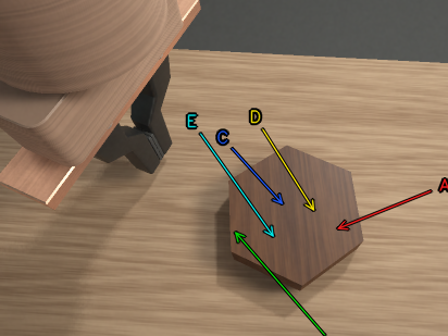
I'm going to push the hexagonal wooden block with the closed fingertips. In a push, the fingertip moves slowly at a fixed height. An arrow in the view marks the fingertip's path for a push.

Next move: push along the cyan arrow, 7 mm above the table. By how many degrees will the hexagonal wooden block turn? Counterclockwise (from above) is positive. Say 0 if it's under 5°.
37
